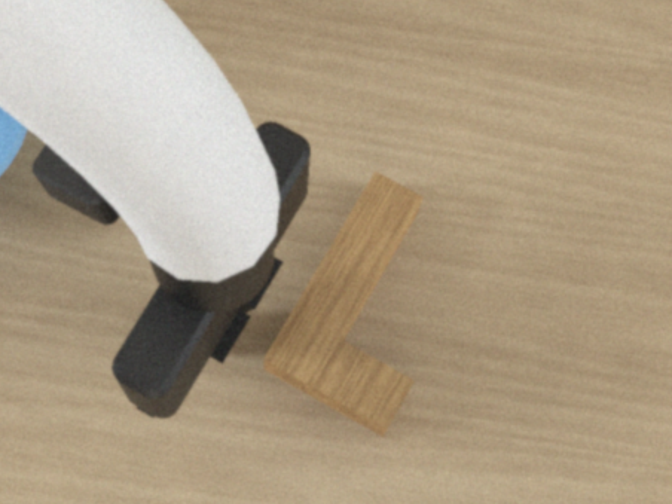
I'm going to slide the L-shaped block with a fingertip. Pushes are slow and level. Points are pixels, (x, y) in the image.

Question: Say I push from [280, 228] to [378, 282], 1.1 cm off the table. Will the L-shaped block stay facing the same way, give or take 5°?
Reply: No.
